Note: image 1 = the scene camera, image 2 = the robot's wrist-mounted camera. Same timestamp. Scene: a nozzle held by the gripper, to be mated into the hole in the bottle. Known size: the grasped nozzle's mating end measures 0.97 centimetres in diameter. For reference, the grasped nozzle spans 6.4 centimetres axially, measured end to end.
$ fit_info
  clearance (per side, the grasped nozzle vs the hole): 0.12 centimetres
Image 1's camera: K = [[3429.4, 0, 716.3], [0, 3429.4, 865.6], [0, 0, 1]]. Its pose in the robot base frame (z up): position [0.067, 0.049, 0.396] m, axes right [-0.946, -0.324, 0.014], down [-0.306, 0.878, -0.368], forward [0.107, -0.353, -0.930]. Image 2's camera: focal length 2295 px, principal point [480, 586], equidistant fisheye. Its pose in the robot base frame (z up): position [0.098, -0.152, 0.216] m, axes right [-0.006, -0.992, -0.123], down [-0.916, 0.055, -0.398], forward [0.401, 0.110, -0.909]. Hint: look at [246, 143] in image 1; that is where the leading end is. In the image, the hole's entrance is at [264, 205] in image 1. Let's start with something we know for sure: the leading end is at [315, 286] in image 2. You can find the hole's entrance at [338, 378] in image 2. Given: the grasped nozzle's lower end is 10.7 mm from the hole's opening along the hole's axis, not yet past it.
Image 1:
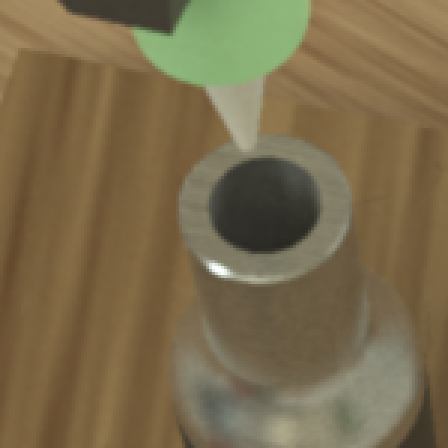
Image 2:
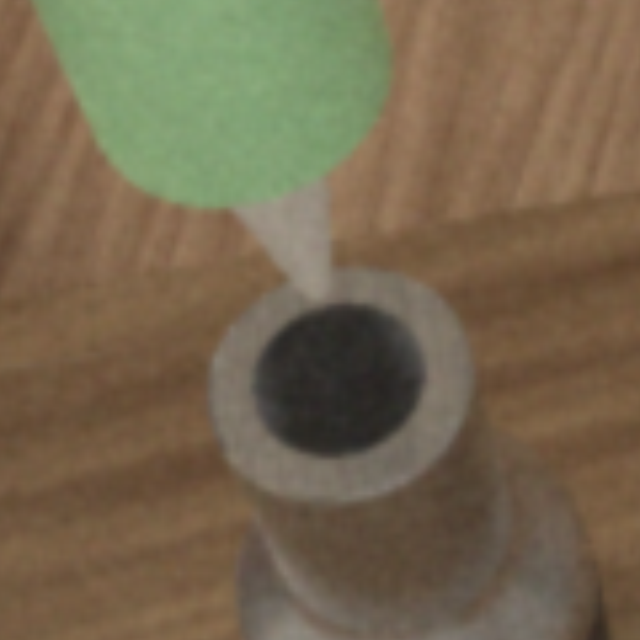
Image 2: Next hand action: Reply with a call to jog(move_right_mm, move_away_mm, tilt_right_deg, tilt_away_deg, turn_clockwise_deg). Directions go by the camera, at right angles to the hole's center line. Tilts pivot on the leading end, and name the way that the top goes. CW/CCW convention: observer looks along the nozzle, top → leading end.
jog(-0.7, -0.7, 0, 0, 0)
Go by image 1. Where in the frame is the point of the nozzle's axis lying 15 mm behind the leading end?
[229, 58]
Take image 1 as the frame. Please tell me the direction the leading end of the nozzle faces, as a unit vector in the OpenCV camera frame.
[-0.01, 0.37, 0.93]
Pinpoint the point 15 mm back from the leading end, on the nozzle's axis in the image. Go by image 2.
[268, 156]
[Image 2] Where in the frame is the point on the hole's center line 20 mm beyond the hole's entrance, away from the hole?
[280, 221]
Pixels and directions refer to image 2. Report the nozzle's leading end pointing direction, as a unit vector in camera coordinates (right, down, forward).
[0.12, 0.40, 0.91]
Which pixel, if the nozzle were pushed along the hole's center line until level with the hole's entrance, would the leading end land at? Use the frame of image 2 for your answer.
[344, 366]
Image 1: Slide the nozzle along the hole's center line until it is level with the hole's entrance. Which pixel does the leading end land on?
[258, 199]
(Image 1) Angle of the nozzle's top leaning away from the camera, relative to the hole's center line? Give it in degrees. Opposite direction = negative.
0
